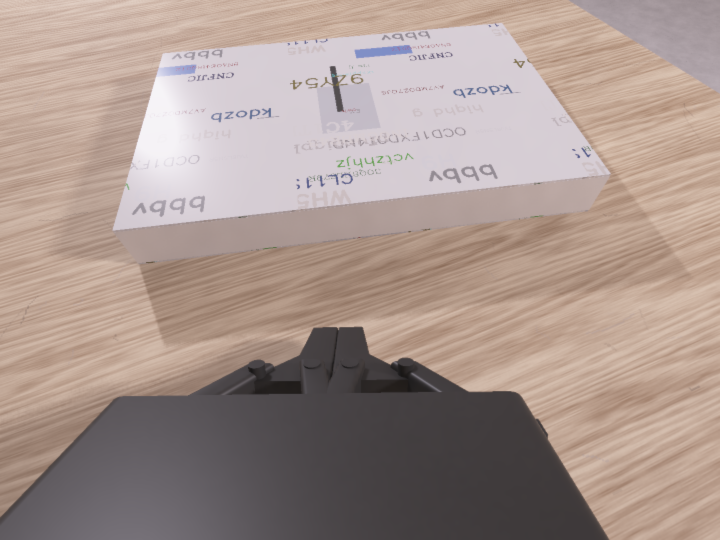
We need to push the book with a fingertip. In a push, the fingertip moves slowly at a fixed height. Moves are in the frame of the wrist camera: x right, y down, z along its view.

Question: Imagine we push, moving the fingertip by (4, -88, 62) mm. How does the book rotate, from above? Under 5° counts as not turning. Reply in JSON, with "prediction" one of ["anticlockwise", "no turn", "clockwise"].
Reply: {"prediction": "no turn"}
